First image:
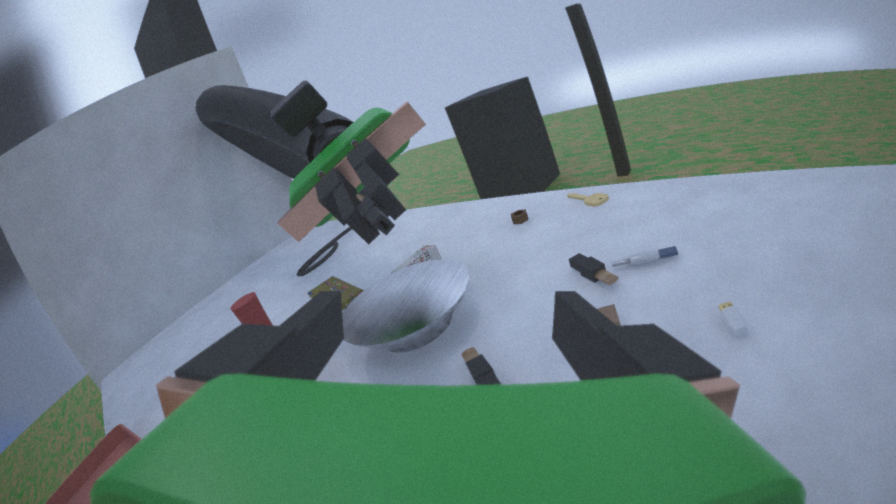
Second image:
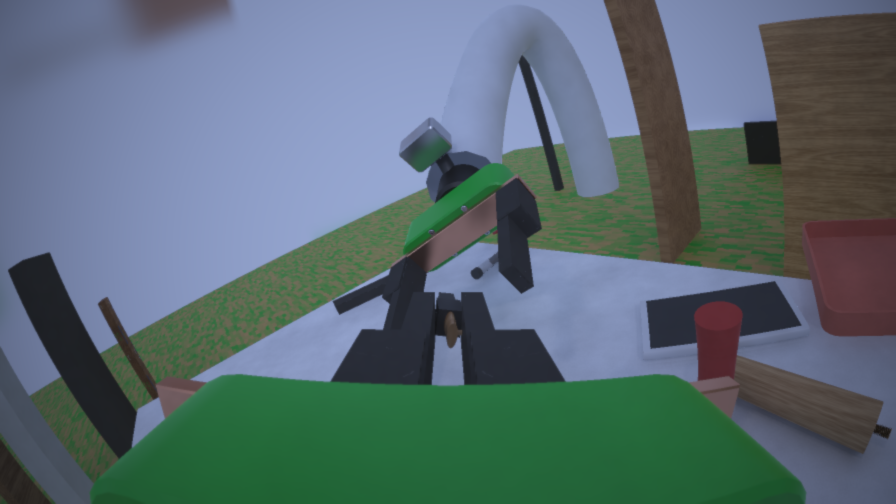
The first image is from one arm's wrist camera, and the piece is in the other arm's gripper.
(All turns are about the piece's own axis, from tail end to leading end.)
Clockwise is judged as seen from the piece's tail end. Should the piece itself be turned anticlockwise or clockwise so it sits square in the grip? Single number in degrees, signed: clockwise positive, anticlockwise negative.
-6.8
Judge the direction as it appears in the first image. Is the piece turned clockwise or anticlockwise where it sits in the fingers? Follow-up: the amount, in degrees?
anticlockwise, 6.8 degrees
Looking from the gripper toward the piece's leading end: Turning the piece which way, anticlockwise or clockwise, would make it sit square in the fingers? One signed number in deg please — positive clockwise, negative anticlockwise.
-6.8
